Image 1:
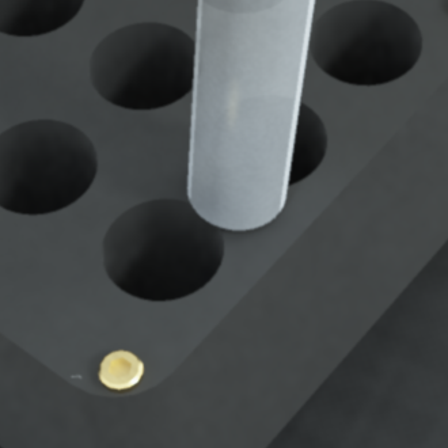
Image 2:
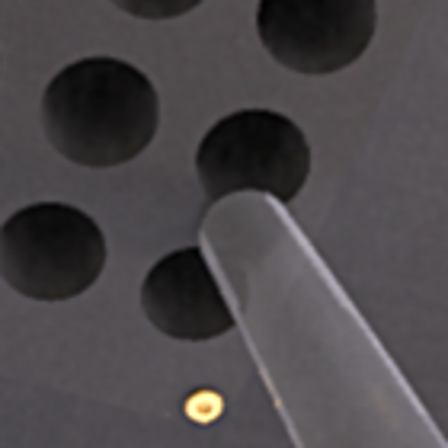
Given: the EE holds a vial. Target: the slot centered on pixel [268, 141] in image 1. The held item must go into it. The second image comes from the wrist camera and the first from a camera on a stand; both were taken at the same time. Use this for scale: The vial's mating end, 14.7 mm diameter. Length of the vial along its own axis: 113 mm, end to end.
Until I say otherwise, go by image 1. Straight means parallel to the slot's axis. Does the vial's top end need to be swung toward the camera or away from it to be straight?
The top end needs to be swung toward the camera.
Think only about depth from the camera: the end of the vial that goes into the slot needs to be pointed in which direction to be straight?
Away from the camera
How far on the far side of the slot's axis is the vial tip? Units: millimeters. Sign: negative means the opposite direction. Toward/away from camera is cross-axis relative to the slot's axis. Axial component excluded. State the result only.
-10.3
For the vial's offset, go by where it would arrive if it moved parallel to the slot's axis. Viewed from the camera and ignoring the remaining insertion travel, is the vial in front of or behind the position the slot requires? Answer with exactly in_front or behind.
in_front
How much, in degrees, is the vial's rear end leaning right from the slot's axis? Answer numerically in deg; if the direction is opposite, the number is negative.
6
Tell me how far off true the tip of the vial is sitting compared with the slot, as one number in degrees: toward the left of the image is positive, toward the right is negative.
6°
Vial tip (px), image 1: [236, 194]
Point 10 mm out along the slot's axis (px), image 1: [266, 99]
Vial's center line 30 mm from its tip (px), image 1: [250, 55]
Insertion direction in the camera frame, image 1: [0.03, 0.50, 0.86]
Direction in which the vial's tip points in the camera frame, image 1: [-0.08, 0.54, 0.84]
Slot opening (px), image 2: [253, 162]
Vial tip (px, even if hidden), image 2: [244, 231]
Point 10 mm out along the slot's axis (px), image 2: [262, 187]
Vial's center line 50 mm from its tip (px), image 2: [334, 386]
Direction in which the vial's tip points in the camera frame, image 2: [-0.14, -0.56, 0.82]
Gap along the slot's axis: 0.9 mm
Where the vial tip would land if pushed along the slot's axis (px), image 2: [243, 229]
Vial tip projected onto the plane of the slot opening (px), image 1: [236, 198]
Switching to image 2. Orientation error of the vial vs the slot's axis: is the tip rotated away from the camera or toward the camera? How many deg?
Away, 2 degrees
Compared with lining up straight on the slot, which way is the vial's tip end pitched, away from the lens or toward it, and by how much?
Away from the lens, 2°
